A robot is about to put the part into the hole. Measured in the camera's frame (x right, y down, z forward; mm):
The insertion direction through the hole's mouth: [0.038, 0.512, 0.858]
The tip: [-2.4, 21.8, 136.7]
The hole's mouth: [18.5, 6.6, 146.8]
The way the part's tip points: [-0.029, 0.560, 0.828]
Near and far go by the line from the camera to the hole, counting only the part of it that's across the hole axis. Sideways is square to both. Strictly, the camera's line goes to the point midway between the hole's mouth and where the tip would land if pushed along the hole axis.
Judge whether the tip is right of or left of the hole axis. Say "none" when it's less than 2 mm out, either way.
Left
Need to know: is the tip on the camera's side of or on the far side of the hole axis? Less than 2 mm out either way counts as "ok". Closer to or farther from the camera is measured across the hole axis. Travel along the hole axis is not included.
Camera's side
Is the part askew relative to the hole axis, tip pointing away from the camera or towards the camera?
Towards
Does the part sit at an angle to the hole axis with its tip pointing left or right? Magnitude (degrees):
Left, 3.7 deg
